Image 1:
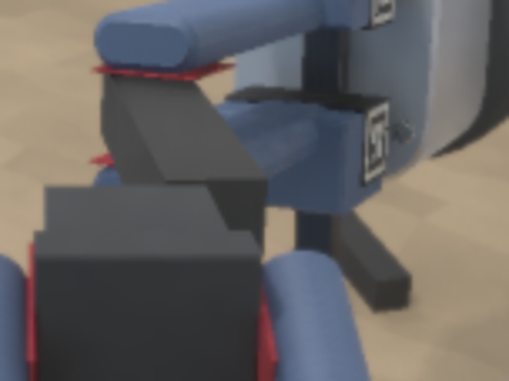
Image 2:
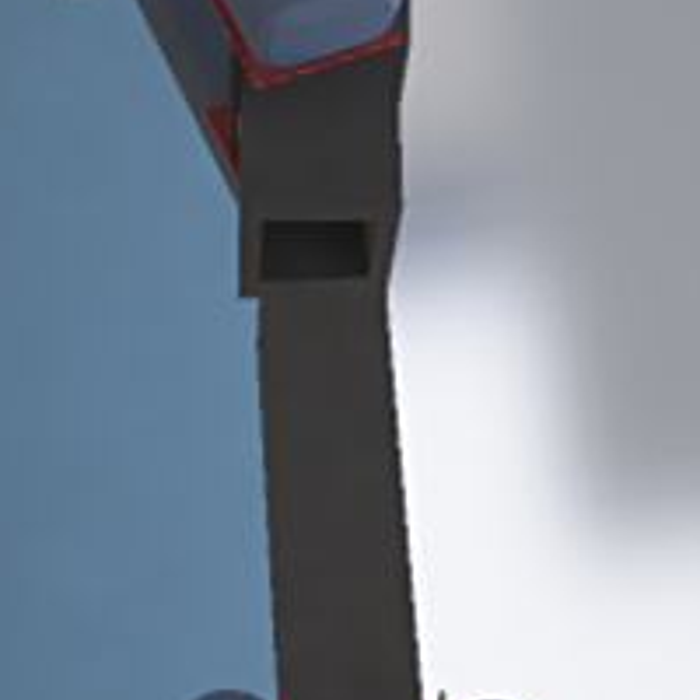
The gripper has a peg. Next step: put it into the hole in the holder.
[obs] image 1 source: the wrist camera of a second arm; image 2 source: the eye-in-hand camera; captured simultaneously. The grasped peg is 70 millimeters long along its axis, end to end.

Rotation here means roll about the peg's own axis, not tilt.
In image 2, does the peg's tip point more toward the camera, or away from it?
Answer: away
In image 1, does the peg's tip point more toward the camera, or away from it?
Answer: toward
